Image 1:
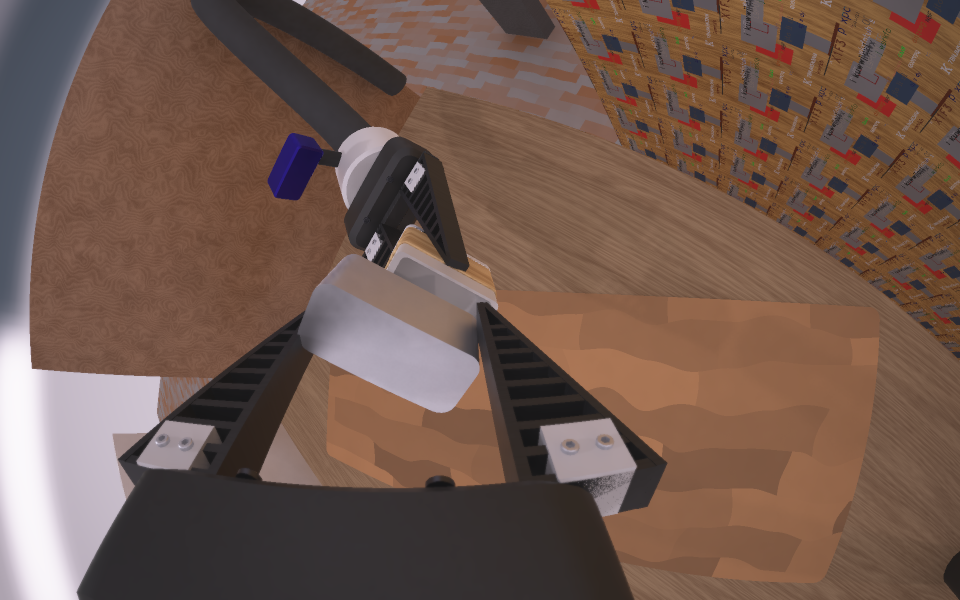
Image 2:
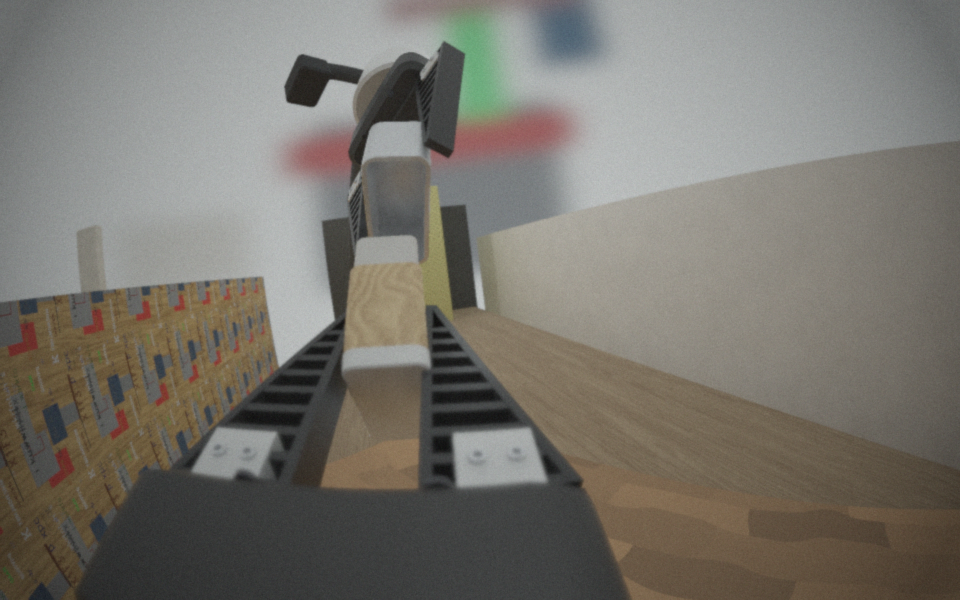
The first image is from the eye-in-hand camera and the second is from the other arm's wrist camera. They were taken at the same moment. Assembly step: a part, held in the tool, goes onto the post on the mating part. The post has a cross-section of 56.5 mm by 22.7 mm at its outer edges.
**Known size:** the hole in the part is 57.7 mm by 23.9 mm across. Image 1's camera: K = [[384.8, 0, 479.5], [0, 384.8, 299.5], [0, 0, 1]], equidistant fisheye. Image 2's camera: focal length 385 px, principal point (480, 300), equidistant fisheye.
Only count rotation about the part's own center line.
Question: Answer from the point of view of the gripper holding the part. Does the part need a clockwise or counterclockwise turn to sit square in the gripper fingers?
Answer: counterclockwise
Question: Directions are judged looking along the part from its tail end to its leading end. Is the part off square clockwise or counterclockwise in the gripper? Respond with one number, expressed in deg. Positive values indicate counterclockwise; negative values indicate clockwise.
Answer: -30
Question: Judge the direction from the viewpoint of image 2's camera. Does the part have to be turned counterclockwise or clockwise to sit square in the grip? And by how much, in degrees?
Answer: clockwise, 30°
